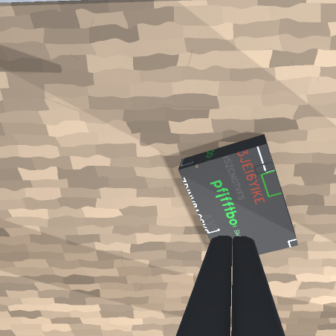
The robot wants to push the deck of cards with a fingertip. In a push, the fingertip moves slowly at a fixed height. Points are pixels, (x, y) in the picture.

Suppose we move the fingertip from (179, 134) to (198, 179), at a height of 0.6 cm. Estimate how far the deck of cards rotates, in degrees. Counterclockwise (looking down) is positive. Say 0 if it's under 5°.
10
